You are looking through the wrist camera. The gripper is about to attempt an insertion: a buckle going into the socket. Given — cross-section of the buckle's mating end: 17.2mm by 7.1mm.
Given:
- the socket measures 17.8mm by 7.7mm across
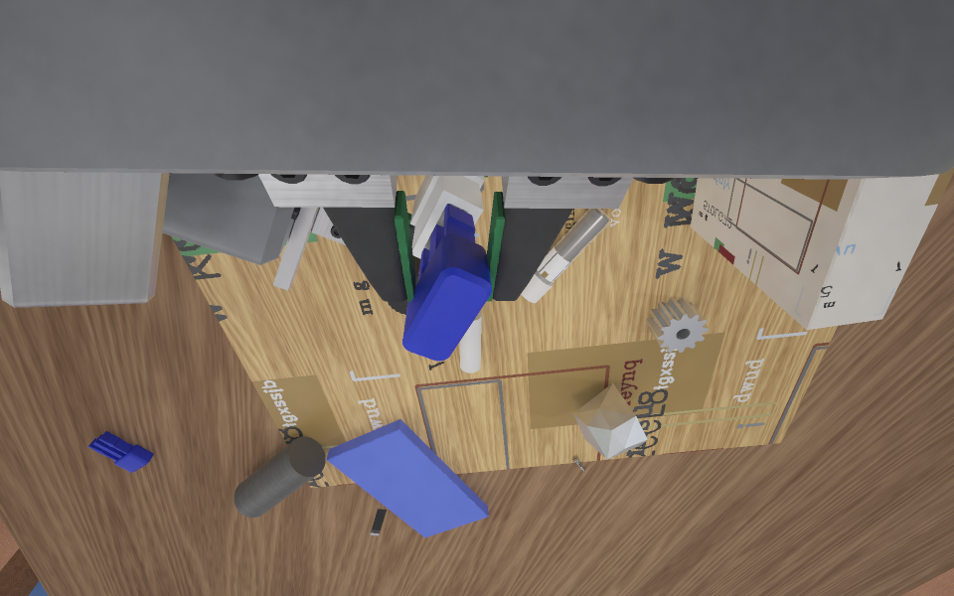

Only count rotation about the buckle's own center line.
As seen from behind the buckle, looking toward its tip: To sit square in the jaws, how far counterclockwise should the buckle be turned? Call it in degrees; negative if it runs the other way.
26.8

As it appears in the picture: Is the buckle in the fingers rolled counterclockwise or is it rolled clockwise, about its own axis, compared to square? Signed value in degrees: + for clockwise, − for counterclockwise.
26.8

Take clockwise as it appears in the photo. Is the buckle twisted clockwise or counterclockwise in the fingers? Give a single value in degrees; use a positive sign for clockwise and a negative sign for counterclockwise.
26.8

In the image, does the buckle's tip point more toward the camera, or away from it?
Away

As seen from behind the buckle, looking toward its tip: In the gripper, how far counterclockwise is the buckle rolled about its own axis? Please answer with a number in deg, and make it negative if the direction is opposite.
-26.8
